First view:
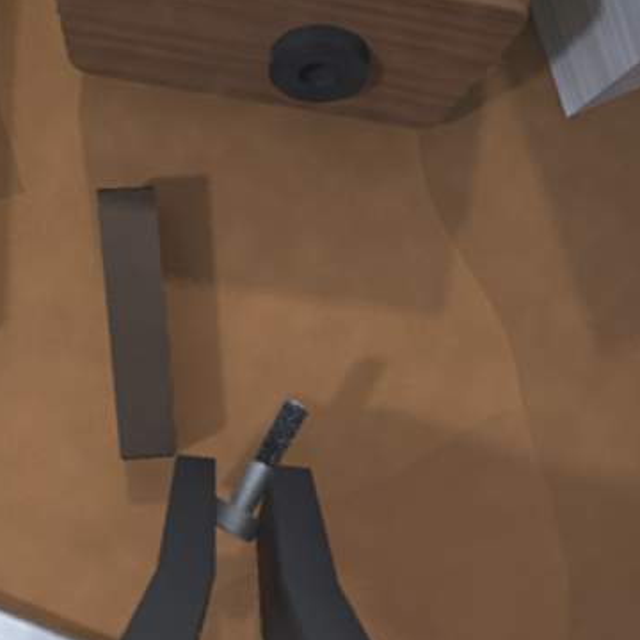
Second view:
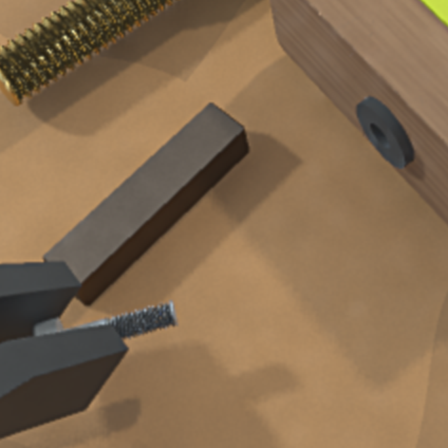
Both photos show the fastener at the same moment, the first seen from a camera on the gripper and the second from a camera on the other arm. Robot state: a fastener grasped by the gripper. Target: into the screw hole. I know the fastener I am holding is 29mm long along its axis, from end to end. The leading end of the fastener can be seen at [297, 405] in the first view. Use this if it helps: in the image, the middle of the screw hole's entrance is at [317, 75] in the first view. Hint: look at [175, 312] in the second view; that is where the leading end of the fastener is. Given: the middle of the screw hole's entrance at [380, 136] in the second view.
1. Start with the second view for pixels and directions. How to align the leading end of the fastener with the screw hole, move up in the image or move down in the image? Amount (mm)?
5 mm up
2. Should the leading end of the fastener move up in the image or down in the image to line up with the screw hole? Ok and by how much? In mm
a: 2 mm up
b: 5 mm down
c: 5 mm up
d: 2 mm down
c
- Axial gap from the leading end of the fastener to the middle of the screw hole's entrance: 61 mm
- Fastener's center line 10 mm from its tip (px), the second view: [129, 325]
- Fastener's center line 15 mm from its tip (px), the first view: [261, 469]
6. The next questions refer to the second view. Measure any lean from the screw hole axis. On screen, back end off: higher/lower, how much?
Higher, 21°
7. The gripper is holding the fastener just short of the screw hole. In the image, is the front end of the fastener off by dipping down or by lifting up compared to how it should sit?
down
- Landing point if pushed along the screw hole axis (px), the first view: [335, 88]
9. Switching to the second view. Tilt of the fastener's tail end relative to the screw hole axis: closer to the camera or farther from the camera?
Farther
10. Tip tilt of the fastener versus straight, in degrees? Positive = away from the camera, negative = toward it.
-10°
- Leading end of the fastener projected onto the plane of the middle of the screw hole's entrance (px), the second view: [391, 155]
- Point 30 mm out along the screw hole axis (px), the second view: [277, 210]
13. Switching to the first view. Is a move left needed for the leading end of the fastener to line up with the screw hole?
Yes
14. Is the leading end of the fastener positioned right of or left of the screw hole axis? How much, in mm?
4 mm right
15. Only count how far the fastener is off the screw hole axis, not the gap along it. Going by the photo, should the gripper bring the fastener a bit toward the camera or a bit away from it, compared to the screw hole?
A bit toward the camera, 4 mm.
